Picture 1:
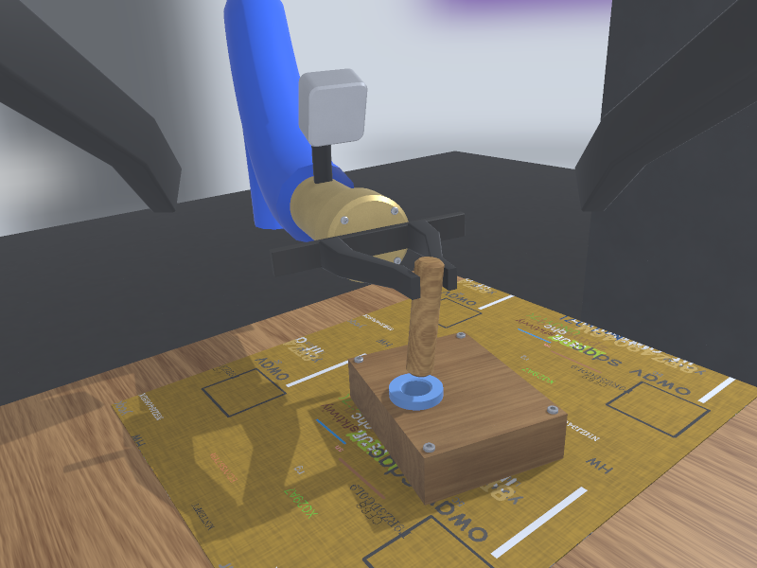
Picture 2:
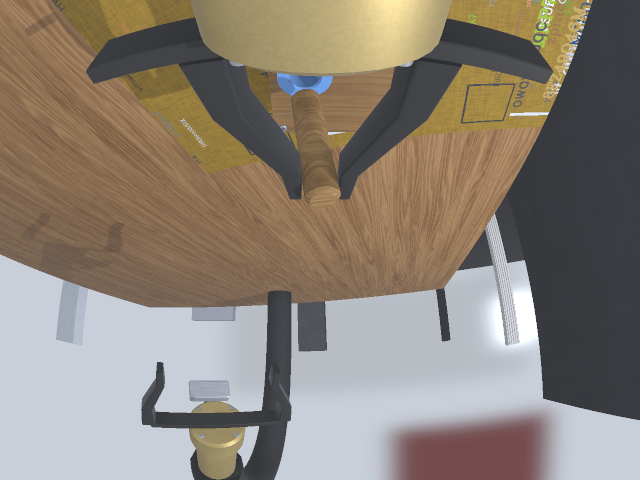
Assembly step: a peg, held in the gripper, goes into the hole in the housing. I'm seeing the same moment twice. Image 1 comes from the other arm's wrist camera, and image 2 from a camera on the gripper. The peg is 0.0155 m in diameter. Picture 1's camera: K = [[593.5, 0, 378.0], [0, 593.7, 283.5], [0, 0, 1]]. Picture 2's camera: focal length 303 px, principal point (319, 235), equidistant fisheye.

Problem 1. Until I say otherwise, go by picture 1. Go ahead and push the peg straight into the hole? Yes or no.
No. Swing the peg's rear end 5° left and 3° closer to the camera, pivoting on its tip. Shift the peg 2.2 mm left and 4.2 mm farther from the camera. Then push it straight in.
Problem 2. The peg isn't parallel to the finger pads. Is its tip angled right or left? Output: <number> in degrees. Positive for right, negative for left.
-8
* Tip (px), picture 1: (419, 372)
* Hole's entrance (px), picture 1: (415, 386)
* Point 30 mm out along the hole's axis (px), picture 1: (415, 340)
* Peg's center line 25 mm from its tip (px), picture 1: (423, 331)
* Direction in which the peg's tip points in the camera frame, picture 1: [-0.06, 0.94, 0.33]
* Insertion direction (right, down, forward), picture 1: [0.04, 0.93, 0.38]
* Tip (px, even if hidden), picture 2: (305, 97)
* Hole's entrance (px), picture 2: (304, 77)
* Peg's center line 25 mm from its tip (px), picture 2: (310, 130)
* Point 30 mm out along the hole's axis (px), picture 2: (304, 113)
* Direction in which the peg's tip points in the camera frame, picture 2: [-0.14, -0.91, 0.38]
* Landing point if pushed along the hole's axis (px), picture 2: (305, 83)
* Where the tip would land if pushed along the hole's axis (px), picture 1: (419, 390)
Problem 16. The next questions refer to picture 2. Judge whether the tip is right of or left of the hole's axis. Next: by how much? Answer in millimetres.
0.2 mm right
